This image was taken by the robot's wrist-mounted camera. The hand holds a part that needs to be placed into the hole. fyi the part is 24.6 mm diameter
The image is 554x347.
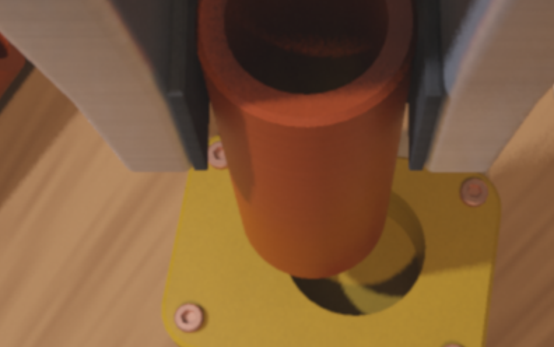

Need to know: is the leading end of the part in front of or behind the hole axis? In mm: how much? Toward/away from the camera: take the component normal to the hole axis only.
behind, 4 mm

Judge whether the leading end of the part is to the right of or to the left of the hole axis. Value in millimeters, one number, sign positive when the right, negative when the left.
-7
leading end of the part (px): (313, 208)
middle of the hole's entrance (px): (354, 246)
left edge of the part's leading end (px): (241, 206)
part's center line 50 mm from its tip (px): (307, 53)
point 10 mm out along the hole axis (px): (356, 228)
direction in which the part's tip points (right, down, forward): [0.00, 0.24, 0.97]
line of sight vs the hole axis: 18 degrees
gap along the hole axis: 8 mm
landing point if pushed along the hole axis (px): (314, 224)
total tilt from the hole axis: 1 degree
